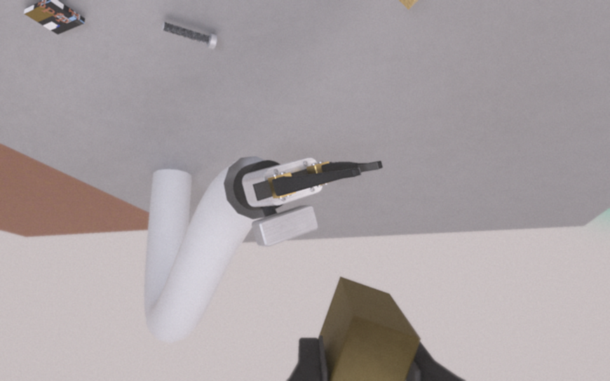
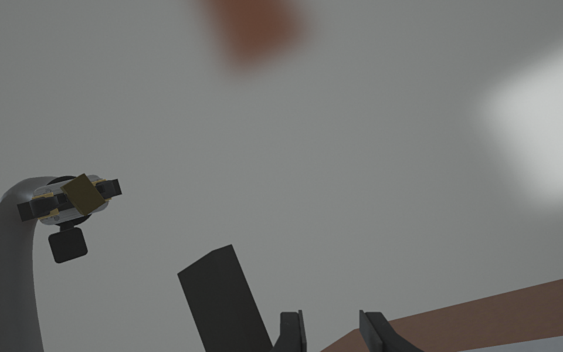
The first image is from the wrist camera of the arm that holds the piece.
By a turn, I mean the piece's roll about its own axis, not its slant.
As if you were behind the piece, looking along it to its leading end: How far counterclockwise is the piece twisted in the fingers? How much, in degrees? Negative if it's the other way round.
-19

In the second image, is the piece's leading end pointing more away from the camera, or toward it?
toward
